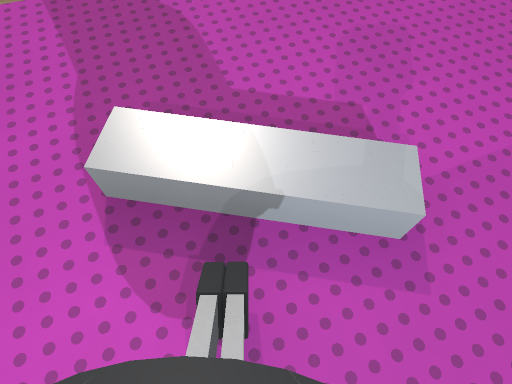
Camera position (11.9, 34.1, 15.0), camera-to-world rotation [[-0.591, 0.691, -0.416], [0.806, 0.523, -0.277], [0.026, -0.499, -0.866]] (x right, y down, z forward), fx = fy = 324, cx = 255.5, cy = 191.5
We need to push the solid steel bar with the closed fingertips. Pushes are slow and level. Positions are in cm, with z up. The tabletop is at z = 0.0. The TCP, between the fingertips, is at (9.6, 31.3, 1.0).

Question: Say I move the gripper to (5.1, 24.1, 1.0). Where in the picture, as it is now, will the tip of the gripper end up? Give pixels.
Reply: (175, 137)

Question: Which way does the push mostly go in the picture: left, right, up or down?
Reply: up

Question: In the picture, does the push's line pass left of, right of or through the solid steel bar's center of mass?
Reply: Left of it

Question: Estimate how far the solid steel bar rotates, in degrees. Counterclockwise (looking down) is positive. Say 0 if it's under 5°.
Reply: -29
